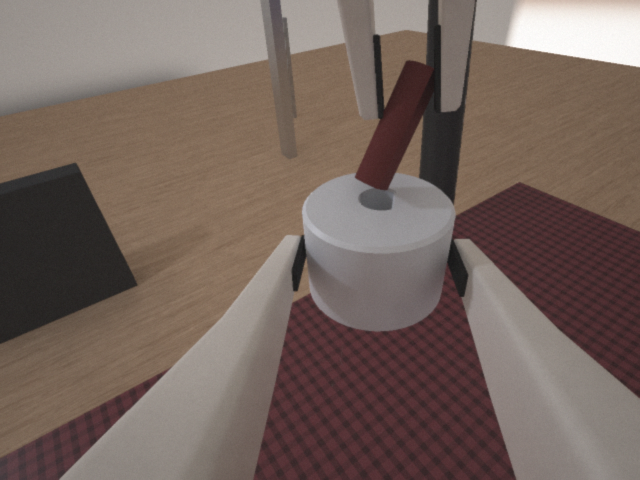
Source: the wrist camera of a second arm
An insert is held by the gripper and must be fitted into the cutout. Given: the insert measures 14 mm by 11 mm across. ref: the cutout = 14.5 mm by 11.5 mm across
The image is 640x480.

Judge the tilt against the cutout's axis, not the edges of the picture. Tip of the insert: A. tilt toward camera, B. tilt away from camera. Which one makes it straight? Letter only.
B
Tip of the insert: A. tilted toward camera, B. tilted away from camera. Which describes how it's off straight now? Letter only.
A
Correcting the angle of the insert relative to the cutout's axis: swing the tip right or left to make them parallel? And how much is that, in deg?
Right, 23°
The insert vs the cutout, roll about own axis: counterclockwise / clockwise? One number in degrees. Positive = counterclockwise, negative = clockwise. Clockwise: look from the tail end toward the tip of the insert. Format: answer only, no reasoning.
-18
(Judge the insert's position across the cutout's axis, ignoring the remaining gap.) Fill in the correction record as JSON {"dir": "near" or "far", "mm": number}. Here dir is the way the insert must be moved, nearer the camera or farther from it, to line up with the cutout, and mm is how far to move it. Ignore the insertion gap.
{"dir": "near", "mm": 1.6}
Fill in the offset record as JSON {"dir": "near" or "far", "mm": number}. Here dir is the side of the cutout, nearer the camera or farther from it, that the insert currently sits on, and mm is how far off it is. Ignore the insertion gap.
{"dir": "far", "mm": 1.6}
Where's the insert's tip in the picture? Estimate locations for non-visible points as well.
(372, 185)
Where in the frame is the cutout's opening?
(380, 198)
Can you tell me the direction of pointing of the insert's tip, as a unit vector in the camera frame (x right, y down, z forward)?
[-0.39, 0.88, 0.28]
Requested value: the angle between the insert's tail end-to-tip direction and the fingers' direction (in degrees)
32°
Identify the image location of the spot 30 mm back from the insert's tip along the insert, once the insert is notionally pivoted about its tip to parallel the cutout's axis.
(375, 96)
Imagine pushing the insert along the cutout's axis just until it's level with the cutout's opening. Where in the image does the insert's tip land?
(372, 196)
